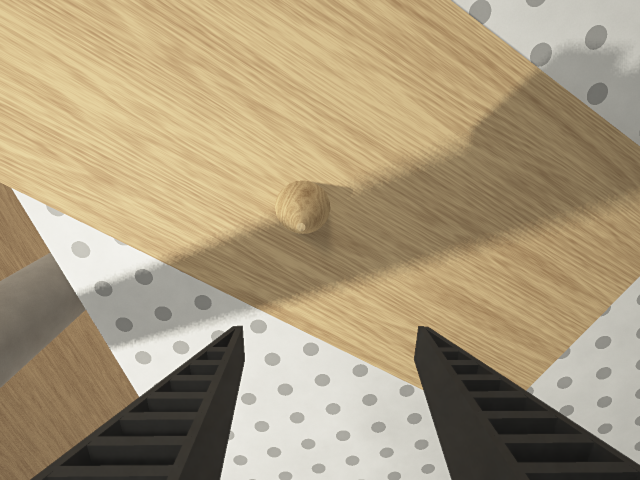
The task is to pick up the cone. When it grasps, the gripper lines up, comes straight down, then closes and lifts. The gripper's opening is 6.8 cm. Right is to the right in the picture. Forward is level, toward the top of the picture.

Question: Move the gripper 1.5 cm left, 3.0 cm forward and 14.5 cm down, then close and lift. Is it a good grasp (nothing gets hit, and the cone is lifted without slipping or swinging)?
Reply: No.

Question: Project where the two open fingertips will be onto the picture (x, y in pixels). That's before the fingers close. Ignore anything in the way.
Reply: (254, 187) and (346, 188)

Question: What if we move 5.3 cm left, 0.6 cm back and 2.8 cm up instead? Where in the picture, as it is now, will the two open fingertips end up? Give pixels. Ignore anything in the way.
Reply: (64, 414) and (275, 413)

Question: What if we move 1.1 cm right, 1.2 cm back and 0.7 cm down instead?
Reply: (274, 355) and (433, 355)

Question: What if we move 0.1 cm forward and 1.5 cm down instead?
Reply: (249, 318) and (406, 319)

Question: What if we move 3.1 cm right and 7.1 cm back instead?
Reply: (322, 470) and (467, 469)

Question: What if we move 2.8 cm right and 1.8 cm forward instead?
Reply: (315, 302) and (493, 303)

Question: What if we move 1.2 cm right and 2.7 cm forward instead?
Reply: (270, 282) and (453, 283)

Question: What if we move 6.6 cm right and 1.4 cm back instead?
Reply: (409, 369) and (572, 369)

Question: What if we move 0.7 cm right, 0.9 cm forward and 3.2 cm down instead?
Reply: (269, 284) and (414, 285)
